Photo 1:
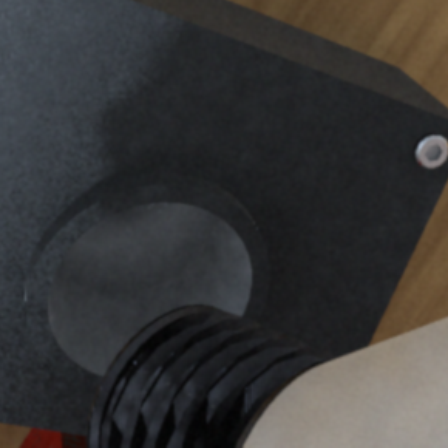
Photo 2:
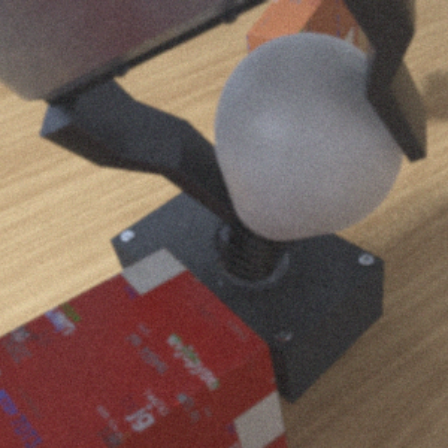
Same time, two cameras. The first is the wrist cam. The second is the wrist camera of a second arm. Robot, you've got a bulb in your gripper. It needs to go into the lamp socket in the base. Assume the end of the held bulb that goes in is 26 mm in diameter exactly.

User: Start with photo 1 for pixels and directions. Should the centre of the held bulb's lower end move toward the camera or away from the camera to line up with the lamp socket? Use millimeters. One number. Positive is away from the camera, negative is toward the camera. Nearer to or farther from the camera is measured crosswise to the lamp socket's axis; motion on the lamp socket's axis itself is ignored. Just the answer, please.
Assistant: -8.8
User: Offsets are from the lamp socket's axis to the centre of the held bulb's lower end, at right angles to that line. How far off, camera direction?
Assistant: 8.8 mm too far from the camera.
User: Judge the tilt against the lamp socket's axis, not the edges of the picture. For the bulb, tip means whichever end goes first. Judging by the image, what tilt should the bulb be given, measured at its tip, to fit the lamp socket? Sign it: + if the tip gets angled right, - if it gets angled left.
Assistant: 29°
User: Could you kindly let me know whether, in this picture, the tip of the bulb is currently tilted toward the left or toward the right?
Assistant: The tip is tilted toward the left.
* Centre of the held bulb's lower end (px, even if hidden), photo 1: [169, 397]
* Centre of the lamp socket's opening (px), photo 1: [154, 292]
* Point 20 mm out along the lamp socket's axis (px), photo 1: [176, 370]
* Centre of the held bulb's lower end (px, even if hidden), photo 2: [243, 255]
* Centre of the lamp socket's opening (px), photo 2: [255, 262]
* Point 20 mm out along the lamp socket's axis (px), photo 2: [248, 223]
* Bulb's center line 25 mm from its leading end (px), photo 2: [268, 212]
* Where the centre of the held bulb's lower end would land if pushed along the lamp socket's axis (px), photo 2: [248, 278]
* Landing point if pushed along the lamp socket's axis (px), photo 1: [156, 350]
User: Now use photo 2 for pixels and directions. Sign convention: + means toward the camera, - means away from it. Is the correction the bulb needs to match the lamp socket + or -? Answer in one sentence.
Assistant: The correction is -.
